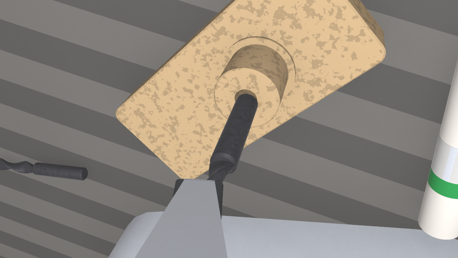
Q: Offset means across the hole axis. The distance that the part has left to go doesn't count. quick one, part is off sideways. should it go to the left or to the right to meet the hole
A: to the left
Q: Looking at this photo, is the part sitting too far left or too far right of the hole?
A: It's sitting too far right.
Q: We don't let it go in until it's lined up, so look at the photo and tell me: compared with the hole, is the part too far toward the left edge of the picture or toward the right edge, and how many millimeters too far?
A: Toward the right edge, 1 mm
